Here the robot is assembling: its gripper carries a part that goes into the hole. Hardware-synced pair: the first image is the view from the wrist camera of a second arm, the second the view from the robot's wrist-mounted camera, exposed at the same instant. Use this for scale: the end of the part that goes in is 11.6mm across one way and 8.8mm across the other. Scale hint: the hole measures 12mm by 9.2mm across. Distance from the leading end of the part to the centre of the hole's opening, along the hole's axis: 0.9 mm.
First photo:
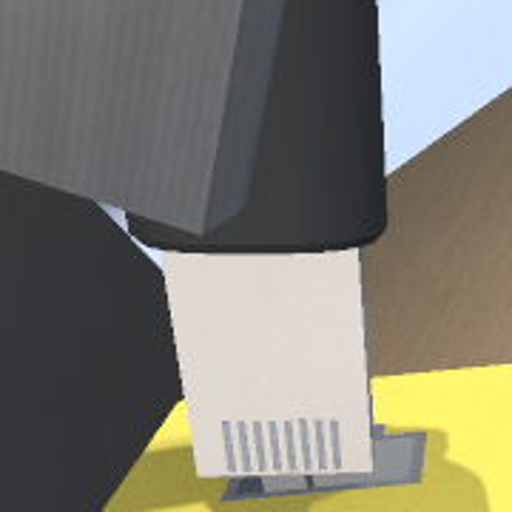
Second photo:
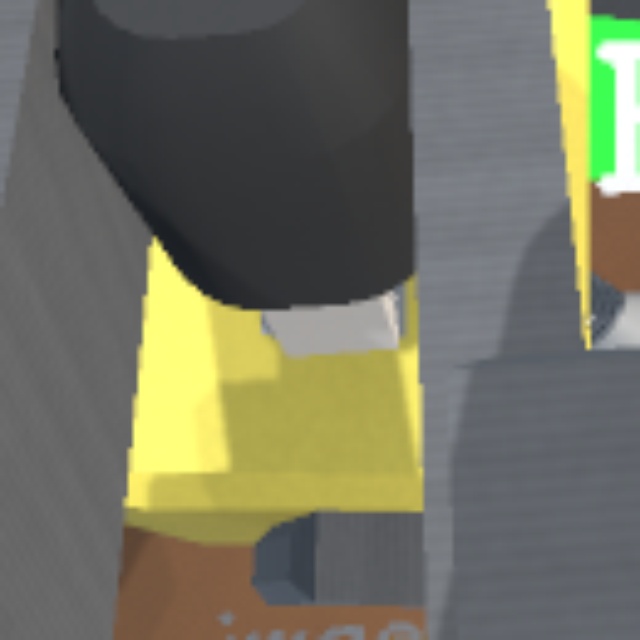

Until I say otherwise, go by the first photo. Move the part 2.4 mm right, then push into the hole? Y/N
No. Tilt the part's back end 6.9° left, pivoting on its leading end. Turn it 4.6° clockwise, as seen from its back end. Then make that move, and push it straight in.
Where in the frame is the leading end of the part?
(290, 459)
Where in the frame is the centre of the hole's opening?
(328, 465)
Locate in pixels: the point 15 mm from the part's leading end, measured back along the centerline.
(265, 232)
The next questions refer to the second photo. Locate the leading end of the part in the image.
(340, 261)
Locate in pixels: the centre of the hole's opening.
(336, 225)
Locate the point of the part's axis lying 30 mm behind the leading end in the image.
(256, 50)
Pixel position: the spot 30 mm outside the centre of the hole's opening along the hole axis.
(281, 74)
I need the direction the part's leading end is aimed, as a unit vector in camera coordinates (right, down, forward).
[0.04, 0.37, 0.93]
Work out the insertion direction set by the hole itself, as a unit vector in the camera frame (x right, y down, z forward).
[-0.01, 0.26, 0.96]
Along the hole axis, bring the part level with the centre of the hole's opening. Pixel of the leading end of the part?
(341, 264)
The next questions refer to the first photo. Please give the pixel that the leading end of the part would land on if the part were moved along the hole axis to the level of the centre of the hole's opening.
(293, 471)
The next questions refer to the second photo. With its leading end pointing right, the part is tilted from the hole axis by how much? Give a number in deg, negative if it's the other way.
+2.8
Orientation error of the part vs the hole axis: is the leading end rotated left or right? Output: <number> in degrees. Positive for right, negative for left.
+2.8
